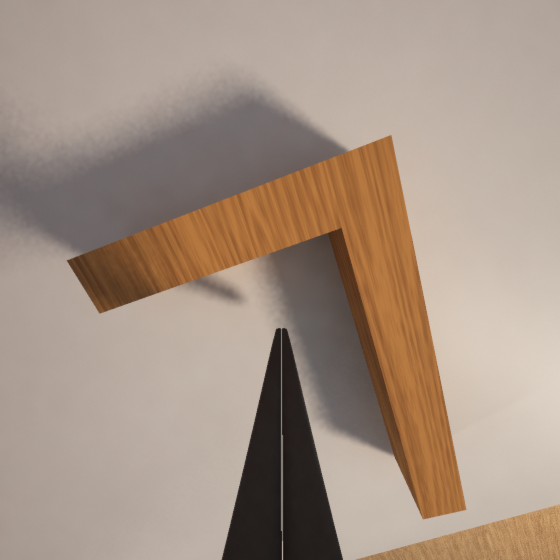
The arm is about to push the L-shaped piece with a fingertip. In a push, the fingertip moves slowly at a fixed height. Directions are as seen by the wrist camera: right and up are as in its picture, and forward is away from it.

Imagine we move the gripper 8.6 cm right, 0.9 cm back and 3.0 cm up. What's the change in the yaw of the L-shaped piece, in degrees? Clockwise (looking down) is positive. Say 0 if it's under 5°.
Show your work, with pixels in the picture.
The push goes from (281, 333) to (492, 264).
In the picture, it goes mostly right.
The center of mass is at (336, 316).
The push's line passes through the center of mass.
Pushing right, through the center of mass, slides it with almost no turn.
Answer: 0
